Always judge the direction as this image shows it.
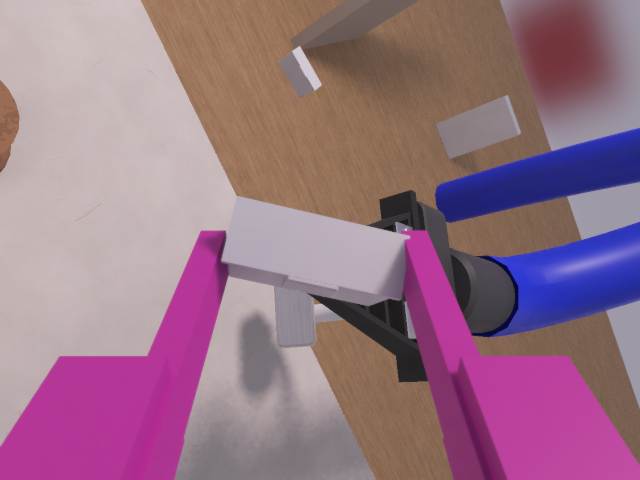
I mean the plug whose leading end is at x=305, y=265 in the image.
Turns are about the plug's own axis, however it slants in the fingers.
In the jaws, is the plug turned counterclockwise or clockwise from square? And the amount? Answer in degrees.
11 degrees clockwise
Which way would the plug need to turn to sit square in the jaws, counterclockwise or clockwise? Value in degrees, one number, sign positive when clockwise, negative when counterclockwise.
-11
